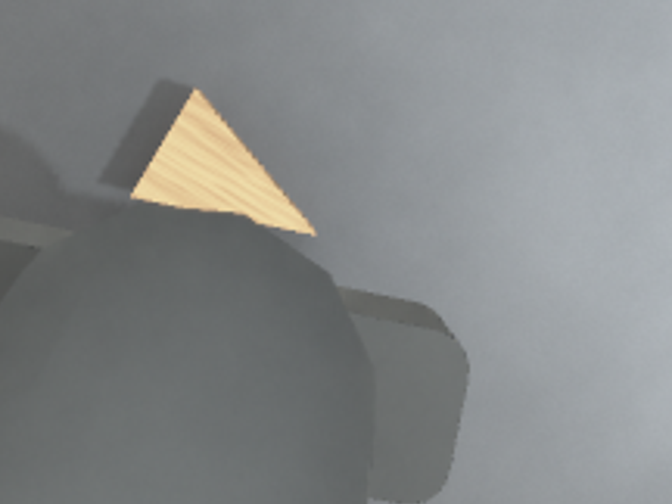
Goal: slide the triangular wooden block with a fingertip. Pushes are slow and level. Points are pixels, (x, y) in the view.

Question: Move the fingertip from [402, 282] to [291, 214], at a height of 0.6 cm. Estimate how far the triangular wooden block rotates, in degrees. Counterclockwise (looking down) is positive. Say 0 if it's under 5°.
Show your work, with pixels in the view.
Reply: In the view, it goes mostly left.
The center of mass is at [215, 171].
The push's line passes through the center of mass.
Pushing left, through the center of mass, slides it with almost no turn.
Answer: 0
